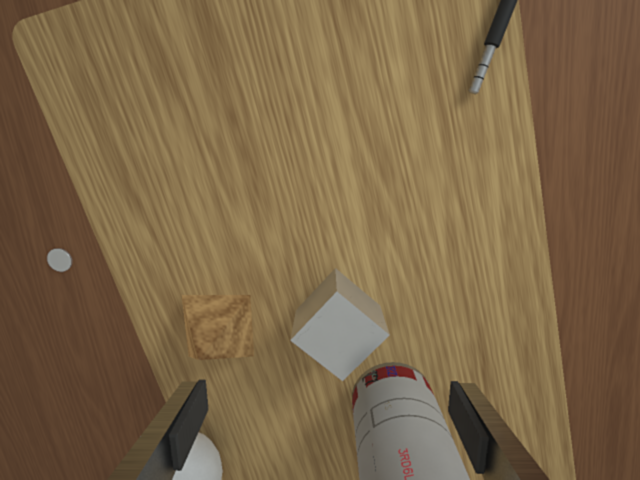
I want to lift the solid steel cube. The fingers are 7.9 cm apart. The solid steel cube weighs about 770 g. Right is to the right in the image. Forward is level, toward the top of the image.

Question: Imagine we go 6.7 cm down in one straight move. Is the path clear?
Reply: Yes
